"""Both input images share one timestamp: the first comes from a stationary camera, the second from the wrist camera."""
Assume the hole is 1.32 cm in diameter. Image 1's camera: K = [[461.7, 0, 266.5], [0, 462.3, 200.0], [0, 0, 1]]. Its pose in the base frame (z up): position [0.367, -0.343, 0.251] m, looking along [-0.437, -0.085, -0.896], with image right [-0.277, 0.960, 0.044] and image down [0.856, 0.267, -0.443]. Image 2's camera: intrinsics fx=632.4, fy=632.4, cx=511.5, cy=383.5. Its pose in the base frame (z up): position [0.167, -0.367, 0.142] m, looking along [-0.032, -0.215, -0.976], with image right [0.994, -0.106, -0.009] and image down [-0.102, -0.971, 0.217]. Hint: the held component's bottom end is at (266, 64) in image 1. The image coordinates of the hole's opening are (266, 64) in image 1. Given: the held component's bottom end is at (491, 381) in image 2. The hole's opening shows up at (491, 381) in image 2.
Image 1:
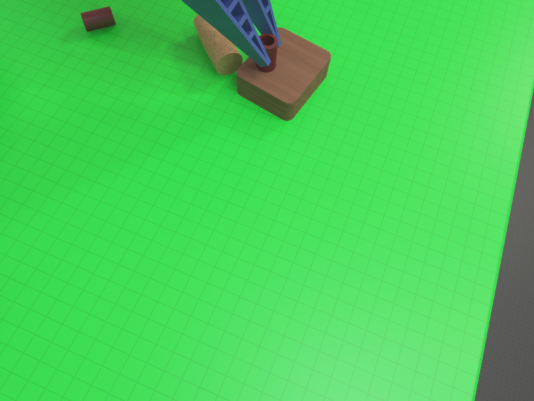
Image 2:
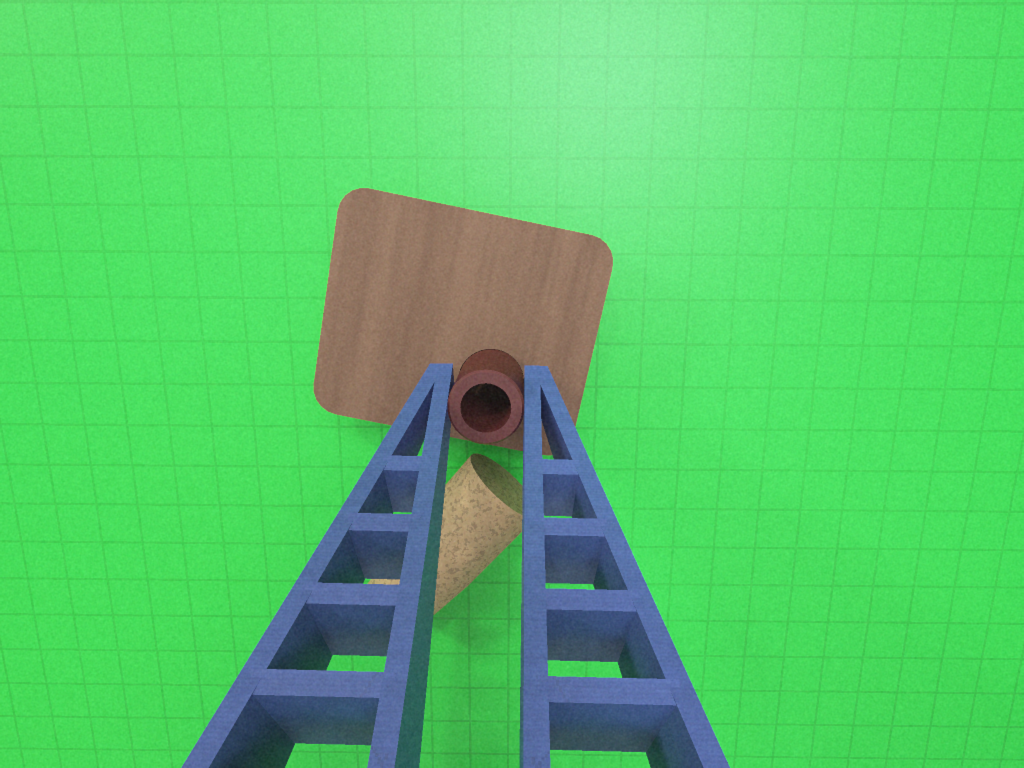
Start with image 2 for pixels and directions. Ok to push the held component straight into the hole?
Yes. It's lined up and straight, so push it straight in.
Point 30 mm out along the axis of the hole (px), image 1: (268, 29)
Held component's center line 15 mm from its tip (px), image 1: (267, 47)
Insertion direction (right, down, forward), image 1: [-0.04, 0.44, 0.90]
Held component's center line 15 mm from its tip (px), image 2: (487, 399)
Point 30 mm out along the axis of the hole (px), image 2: (482, 422)
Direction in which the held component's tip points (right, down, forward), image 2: [0.01, -0.22, 0.98]
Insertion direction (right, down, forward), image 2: [0.01, -0.22, 0.98]
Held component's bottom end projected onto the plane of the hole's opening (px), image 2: (491, 381)
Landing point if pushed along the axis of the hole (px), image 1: (266, 64)
